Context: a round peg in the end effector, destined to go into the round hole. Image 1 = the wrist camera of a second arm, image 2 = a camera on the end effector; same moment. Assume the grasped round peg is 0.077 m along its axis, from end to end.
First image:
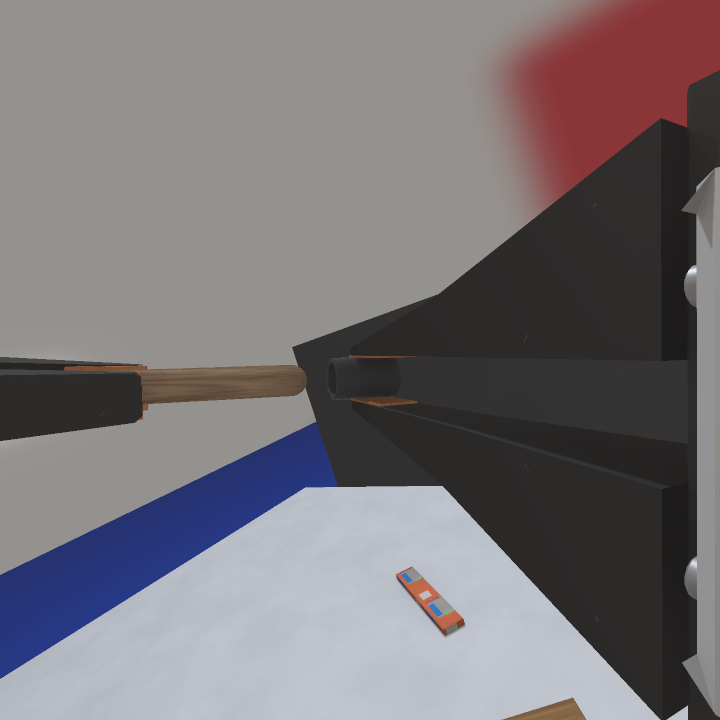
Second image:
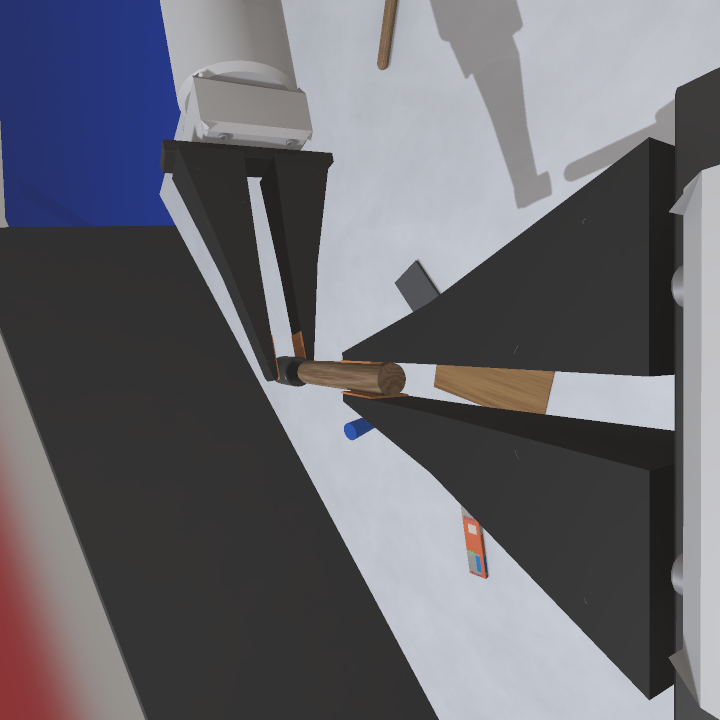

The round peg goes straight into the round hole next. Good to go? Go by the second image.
Yes. It's lined up and straight, so slide it straight in.
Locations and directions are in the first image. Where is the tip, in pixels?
(306, 379)
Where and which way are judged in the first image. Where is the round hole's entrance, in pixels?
(331, 379)
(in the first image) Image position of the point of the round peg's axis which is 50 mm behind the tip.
(148, 386)
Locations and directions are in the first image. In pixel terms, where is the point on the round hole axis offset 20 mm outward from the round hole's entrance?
(275, 381)
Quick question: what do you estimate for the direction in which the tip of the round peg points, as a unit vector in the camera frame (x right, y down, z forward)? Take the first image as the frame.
[0.94, -0.03, 0.33]
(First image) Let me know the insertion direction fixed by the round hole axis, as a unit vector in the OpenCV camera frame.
[0.95, -0.03, 0.32]
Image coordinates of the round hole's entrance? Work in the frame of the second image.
(298, 371)
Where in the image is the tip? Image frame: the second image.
(305, 371)
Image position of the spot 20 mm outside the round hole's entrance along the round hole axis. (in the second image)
(314, 373)
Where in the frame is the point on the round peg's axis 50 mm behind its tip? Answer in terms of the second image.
(353, 376)
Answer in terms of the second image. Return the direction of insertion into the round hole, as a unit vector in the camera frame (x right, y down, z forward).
[-0.47, -0.02, 0.88]
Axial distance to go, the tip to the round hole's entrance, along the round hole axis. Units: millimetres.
9 mm
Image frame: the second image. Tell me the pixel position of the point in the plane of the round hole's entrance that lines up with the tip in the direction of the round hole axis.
(298, 371)
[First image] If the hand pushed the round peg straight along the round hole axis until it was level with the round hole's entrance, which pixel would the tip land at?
(331, 378)
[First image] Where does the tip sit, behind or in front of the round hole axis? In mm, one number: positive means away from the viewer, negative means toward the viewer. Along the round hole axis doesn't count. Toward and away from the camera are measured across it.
0
